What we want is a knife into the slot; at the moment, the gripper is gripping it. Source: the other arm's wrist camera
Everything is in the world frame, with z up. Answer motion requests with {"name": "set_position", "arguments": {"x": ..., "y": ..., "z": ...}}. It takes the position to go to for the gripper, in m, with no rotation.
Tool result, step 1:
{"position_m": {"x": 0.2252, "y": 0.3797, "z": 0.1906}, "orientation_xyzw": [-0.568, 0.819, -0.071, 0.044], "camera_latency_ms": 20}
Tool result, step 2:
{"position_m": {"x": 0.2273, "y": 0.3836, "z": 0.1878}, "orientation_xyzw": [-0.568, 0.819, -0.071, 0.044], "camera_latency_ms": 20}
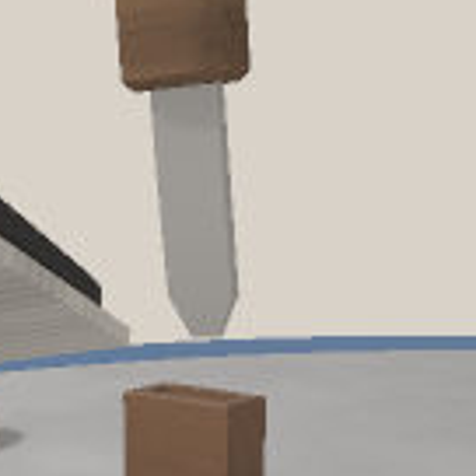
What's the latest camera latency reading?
20 ms

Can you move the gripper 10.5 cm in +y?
{"name": "set_position", "arguments": {"x": 0.2273, "y": 0.4886, "z": 0.1878}}
